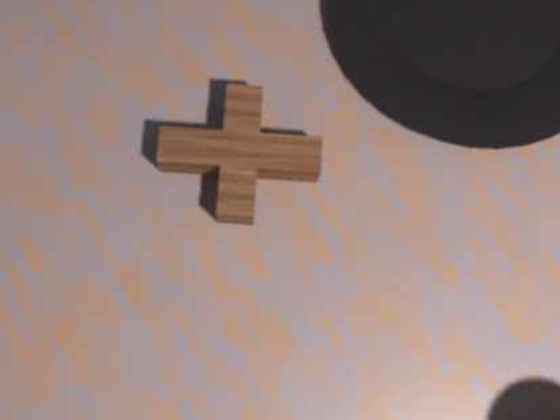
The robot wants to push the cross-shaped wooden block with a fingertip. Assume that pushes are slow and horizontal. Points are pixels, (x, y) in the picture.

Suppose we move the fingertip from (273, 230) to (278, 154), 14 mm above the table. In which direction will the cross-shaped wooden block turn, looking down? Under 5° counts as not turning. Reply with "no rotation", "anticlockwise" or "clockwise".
anticlockwise
